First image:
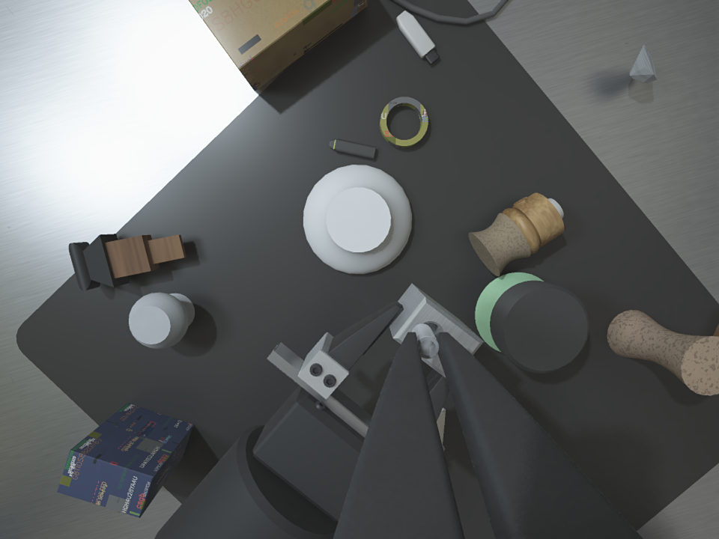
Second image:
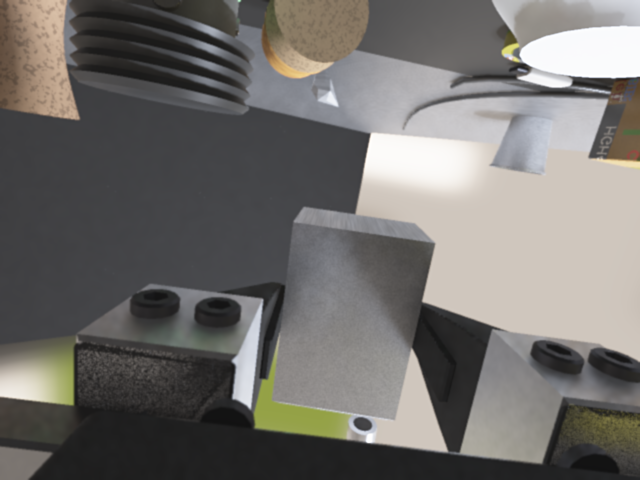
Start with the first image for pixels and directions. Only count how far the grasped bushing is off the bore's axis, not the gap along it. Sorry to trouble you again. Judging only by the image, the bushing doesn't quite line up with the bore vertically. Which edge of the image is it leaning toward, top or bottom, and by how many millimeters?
Top, 3 mm
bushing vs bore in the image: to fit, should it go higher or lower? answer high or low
low
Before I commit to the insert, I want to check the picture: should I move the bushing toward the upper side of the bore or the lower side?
Move it toward the lower side in the picture.
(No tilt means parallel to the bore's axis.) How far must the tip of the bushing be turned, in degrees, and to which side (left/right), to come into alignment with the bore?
2.7 degrees, left
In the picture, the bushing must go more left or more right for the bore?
More right
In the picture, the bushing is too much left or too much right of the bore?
Too much left
